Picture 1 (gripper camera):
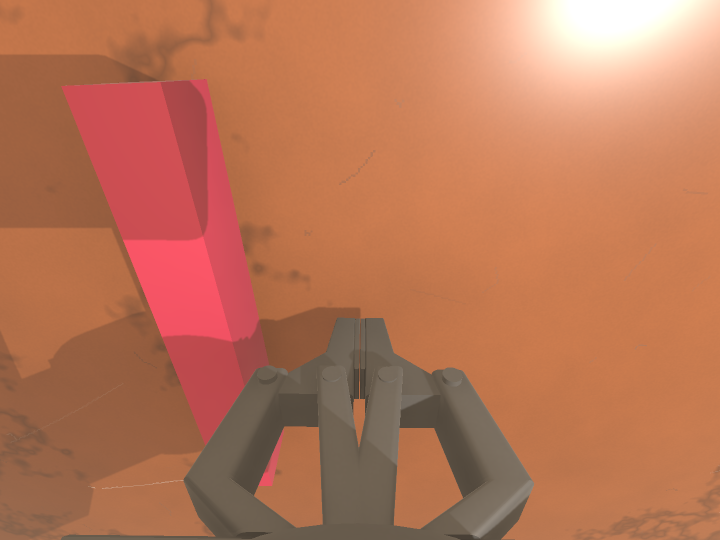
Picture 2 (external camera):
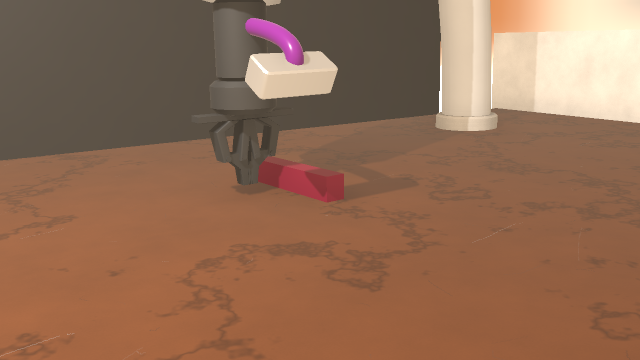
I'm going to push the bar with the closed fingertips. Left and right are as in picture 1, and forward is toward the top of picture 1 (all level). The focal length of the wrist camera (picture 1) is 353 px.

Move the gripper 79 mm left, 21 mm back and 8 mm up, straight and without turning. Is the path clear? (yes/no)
no

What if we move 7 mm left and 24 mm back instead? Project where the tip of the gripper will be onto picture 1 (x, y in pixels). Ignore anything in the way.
(340, 386)

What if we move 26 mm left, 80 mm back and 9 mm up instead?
(295, 503)

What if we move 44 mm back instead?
(360, 426)

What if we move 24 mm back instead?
(360, 387)
